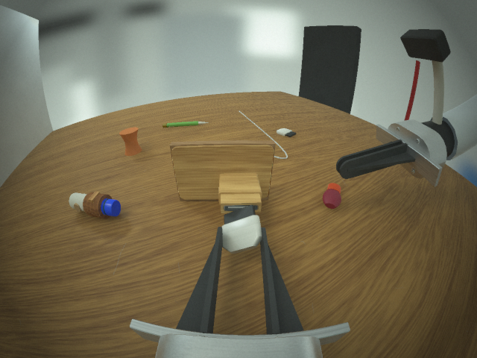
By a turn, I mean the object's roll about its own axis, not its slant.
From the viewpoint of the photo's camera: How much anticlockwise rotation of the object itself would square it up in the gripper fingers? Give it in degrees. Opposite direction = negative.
-26

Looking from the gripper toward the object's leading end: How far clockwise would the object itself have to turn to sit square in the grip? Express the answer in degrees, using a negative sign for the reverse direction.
26
